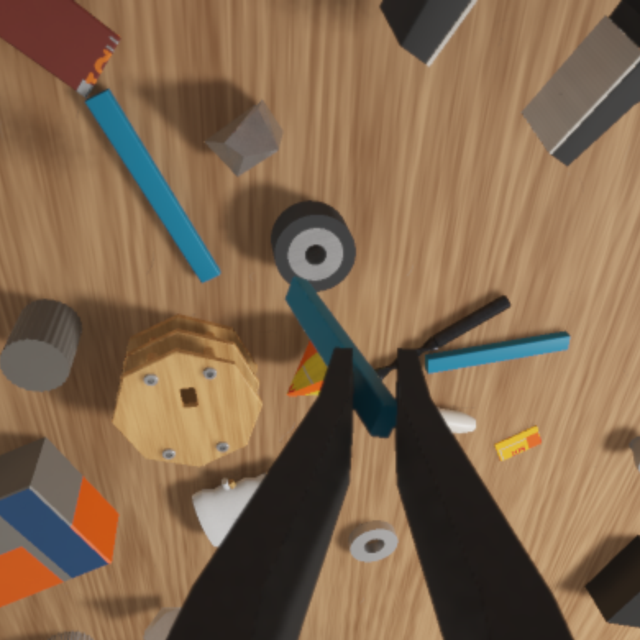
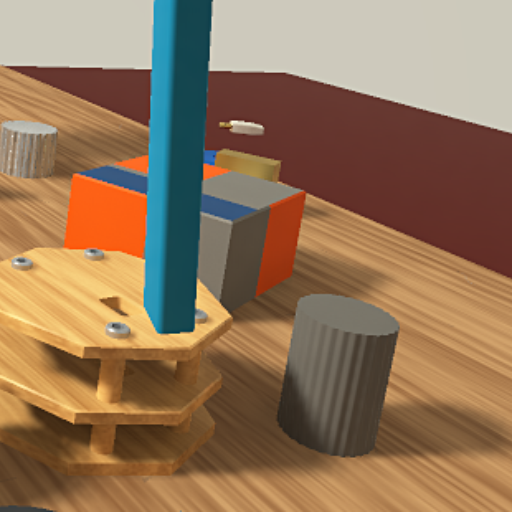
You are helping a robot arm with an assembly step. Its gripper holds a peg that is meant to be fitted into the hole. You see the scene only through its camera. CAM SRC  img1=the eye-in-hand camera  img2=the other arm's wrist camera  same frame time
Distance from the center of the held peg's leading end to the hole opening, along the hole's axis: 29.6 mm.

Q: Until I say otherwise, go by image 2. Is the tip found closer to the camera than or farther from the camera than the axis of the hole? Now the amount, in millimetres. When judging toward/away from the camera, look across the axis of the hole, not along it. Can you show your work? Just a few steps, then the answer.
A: Image 2: tip at [168, 317], hole at [121, 306]
Image 1: tip at [296, 290], hole at [188, 397]
Let g be the gap along the axis, d the offset away from image 2's camera, and s the offset to the right in image 2
s ≈ 8.2 mm
In image 2 it looks -0.4 mm out along the axis: 0.92 g + 0.39 d - 0.01 s = -0.4
In image 1 it looks 31.2 mm across the axis (right is positive): -0.54 d - 0.84 s = 31.2
Solving: g = 29.6 mm, d = -70.5 mm
Answer: Closer, 70.5 mm
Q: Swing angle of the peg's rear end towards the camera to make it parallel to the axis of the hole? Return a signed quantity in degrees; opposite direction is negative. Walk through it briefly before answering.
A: If it were straight, the peg would be seen about 67° from end-on
It's seen about 59° from end-on
Its rear end leans 67 - 59 = 8° closer to the camera, so its tip points farther from the camera
Answer: -8
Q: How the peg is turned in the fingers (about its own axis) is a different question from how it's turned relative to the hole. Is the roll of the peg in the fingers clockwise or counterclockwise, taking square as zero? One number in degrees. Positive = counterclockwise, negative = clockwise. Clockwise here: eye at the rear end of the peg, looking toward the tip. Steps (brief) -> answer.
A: Across its tip, its midline runs from [149, 318] to [186, 315]
Square in the fingers, that would run from [153, 322] to [182, 311]
So it's rolled about 25° clockwise
Answer: -25
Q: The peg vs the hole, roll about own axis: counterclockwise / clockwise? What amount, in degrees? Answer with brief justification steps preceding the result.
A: Across its tip, its midline runs from [149, 318] to [186, 315]
Matched to the hole, that would run from [153, 322] to [182, 311]
So it's rolled about 24° clockwise
Answer: Clockwise, 24 degrees
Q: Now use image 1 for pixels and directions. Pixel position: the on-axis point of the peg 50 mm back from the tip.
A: [352, 372]
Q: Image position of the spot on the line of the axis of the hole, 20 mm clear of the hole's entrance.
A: [187, 430]
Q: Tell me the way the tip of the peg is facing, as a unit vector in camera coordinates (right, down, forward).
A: [-0.36, -0.53, 0.77]
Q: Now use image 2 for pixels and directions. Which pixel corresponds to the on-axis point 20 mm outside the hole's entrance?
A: [132, 221]
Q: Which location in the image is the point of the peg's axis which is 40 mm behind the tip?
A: [180, 38]
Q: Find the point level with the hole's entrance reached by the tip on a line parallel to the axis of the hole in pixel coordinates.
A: [139, 504]
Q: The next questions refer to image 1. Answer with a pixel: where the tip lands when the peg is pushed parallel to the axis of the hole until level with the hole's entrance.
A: [286, 251]
